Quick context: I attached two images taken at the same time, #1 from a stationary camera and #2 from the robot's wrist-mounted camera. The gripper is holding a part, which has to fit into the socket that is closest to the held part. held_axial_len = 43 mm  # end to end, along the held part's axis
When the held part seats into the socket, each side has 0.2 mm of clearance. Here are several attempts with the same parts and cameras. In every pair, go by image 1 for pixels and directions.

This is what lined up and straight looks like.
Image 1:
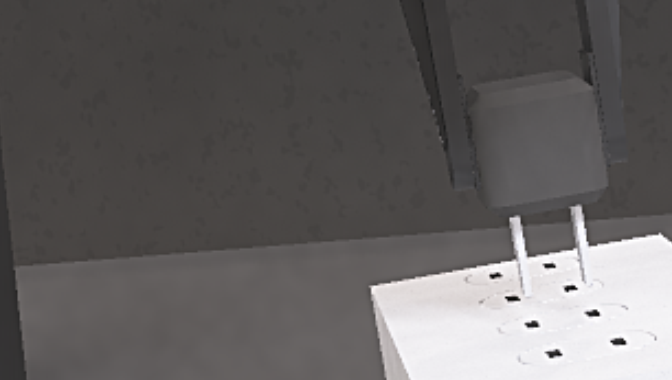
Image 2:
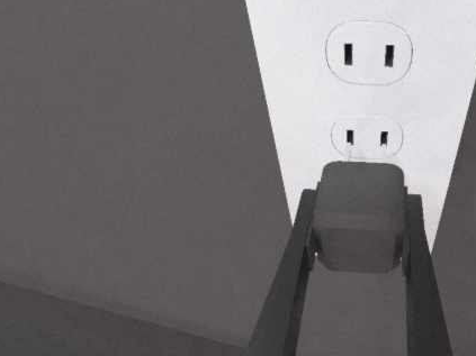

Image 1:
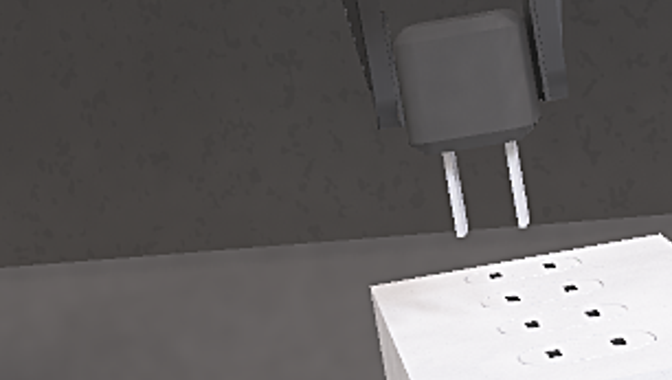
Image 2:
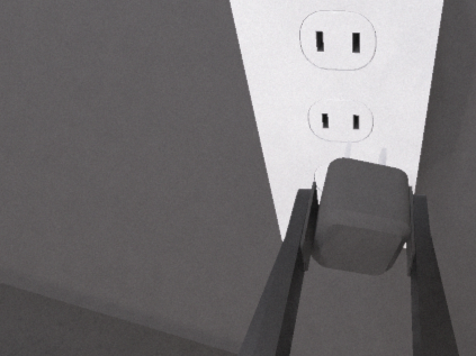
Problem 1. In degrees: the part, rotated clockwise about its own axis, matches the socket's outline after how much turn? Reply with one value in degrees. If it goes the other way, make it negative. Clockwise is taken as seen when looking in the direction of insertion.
-13
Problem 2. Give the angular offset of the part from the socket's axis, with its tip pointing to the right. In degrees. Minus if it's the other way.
1
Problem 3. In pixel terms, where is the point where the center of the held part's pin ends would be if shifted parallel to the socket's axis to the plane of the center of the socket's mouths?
(510,331)

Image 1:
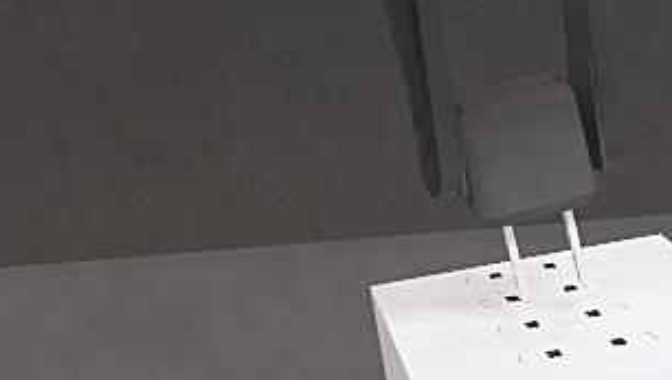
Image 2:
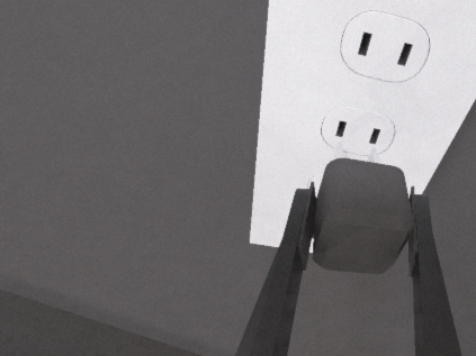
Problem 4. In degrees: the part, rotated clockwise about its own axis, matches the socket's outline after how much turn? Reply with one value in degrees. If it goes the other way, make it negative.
-1
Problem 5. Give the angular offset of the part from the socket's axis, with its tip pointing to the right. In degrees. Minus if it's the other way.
4
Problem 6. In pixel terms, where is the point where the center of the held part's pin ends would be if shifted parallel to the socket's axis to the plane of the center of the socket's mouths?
(558,315)
